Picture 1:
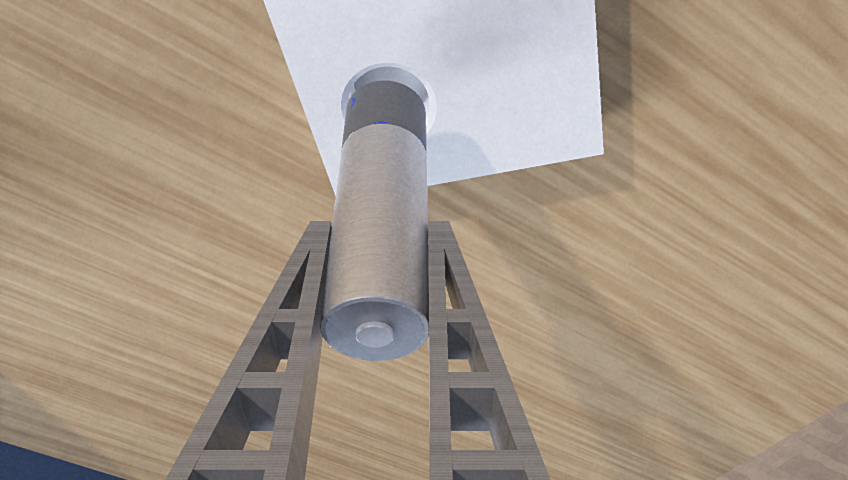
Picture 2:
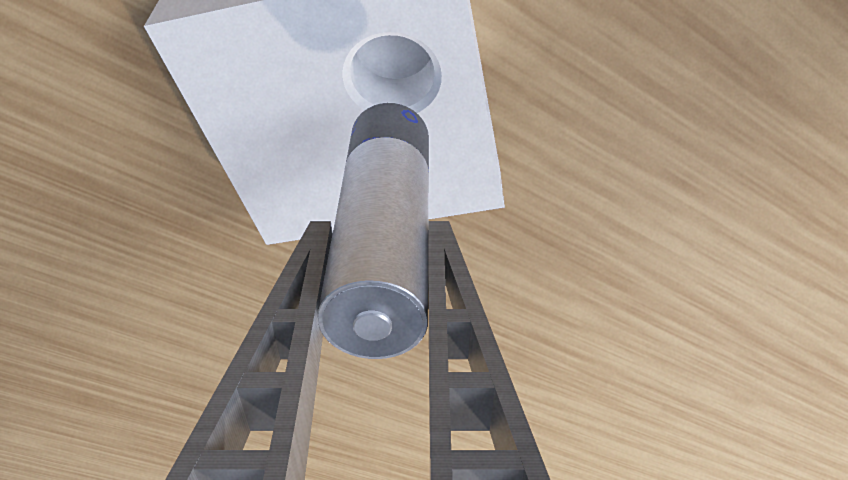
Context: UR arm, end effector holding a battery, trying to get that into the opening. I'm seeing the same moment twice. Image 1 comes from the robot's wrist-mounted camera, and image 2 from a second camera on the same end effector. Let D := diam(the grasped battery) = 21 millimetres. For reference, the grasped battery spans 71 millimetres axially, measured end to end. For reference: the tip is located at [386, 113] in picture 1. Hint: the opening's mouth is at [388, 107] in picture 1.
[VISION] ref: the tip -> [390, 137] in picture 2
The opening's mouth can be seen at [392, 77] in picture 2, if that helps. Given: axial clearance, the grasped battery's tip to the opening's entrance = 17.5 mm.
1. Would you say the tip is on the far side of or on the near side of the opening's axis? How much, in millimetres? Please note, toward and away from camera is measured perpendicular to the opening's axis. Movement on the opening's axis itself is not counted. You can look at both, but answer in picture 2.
Far side, 7.5 mm
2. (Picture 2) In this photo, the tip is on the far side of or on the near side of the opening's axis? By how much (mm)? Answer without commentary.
Far side, 7.5 mm
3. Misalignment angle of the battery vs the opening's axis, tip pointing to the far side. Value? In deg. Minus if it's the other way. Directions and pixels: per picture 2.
7.4
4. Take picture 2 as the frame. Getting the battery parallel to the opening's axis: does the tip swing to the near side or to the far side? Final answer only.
Near side
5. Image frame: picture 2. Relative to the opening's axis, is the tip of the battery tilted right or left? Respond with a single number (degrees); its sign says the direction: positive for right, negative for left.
1.1
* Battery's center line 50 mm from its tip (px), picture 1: [378, 254]
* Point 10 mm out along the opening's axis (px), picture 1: [387, 125]
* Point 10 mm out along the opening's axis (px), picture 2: [390, 97]
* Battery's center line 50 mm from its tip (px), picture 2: [379, 255]
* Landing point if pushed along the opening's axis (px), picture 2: [392, 100]
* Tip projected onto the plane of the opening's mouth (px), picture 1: [388, 84]
